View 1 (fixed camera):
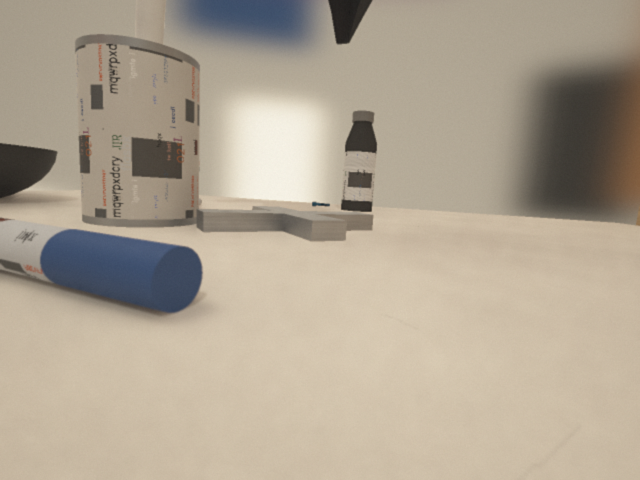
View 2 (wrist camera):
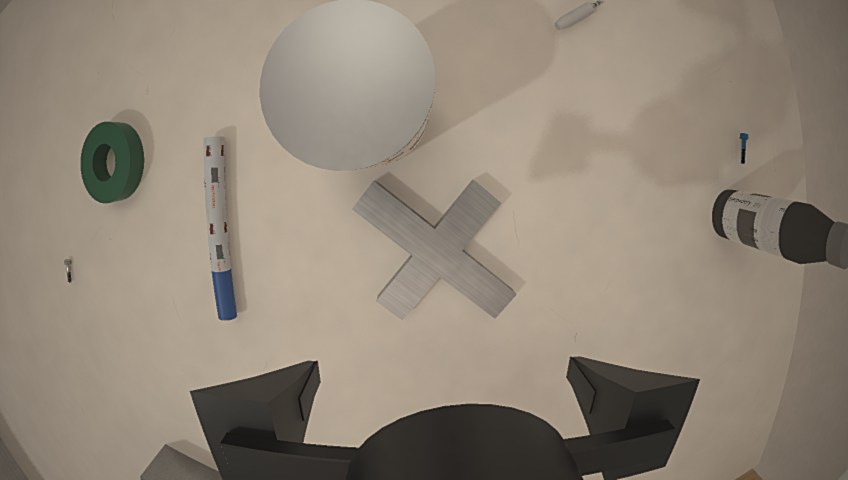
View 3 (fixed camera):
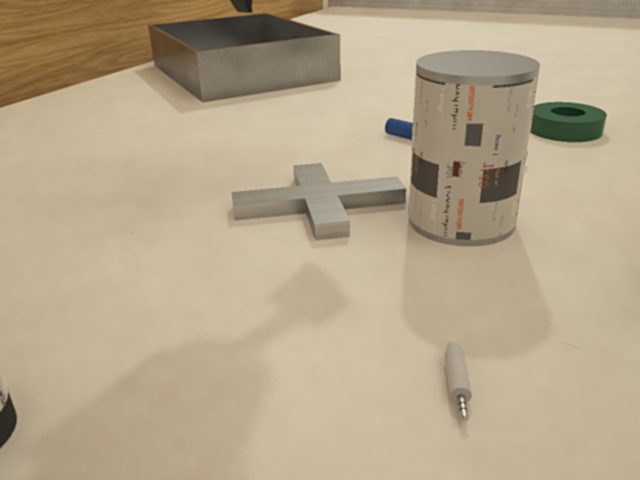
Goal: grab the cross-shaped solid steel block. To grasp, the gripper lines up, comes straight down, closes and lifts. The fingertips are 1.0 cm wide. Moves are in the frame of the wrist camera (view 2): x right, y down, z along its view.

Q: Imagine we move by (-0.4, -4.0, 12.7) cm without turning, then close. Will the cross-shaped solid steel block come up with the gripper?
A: Yes
